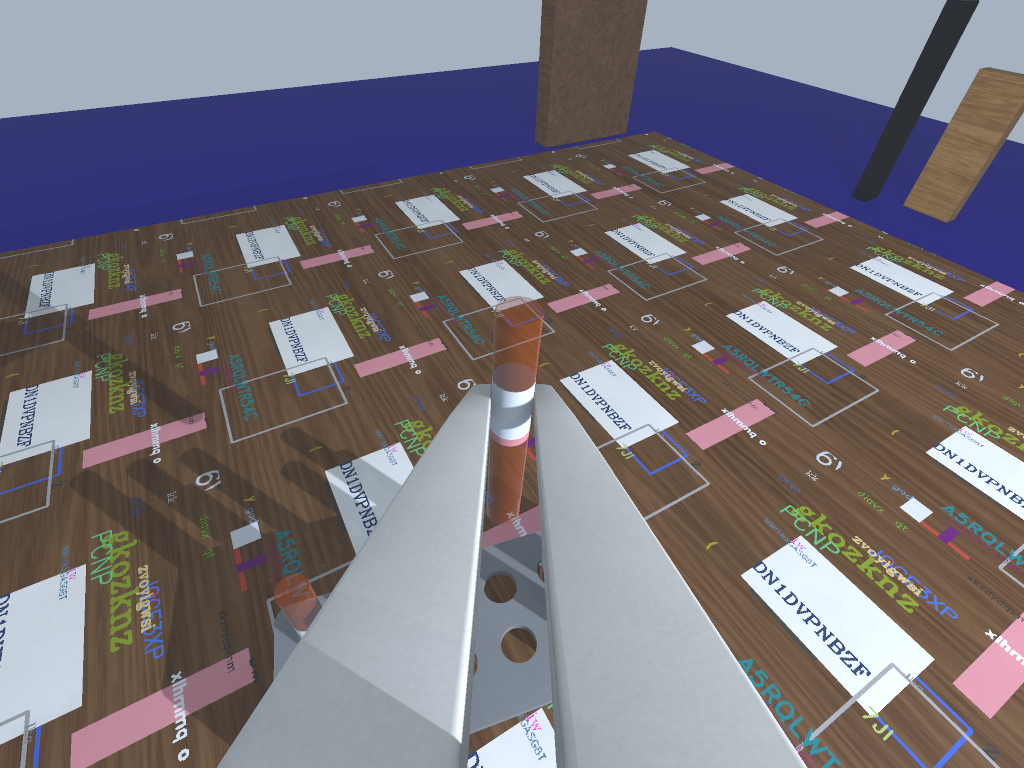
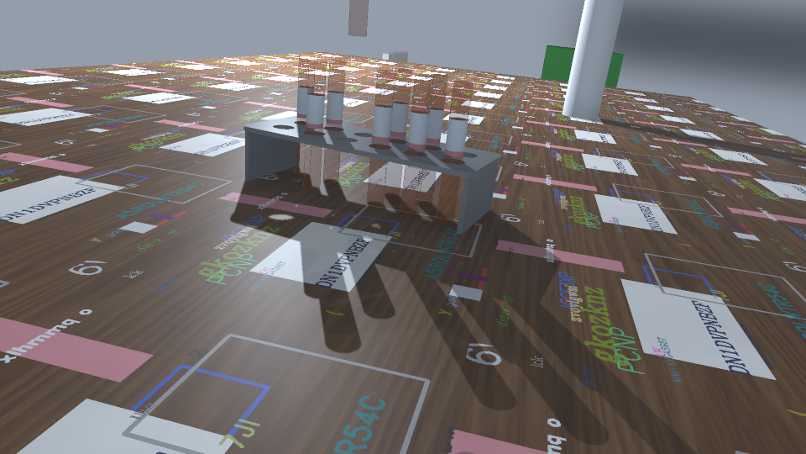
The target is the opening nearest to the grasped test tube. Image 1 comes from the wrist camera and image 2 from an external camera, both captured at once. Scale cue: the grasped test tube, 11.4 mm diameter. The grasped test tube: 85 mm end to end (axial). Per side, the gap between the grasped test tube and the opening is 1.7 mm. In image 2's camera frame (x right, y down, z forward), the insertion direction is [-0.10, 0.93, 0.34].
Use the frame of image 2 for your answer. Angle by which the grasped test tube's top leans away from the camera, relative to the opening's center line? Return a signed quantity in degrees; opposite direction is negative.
2
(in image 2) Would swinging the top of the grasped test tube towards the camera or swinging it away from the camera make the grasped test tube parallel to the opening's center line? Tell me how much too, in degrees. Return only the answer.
2° towards
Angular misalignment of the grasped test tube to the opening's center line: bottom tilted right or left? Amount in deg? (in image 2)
1° right
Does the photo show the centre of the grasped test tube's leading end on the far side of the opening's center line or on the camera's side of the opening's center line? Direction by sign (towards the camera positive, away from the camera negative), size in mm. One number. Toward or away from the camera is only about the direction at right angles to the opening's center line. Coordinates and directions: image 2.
-3
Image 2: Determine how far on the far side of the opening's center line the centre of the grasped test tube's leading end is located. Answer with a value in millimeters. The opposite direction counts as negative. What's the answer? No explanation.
3
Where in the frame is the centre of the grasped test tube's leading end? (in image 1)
[502, 512]
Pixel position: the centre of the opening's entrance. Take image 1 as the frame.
[500, 586]
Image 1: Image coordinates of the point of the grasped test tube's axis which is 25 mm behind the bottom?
[506, 468]
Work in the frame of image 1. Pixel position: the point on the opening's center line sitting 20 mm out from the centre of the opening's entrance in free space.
[500, 564]
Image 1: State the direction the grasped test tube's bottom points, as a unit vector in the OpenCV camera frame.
[-0.06, 0.72, 0.69]
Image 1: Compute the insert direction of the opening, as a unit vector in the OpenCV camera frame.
[-0.02, 0.73, 0.68]
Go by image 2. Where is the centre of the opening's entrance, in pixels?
[346, 139]
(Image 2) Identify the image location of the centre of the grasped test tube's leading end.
[357, 36]
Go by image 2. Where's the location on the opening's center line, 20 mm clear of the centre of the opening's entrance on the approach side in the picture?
[348, 109]
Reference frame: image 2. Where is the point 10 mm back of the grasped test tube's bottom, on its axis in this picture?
[358, 19]
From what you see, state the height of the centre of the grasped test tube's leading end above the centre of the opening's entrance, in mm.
65
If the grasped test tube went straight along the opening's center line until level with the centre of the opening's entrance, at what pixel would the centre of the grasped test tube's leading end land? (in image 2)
[350, 139]
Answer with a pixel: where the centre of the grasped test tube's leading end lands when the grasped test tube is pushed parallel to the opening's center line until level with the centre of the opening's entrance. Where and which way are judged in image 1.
[501, 595]
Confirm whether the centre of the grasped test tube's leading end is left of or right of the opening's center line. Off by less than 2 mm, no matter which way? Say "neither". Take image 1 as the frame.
neither
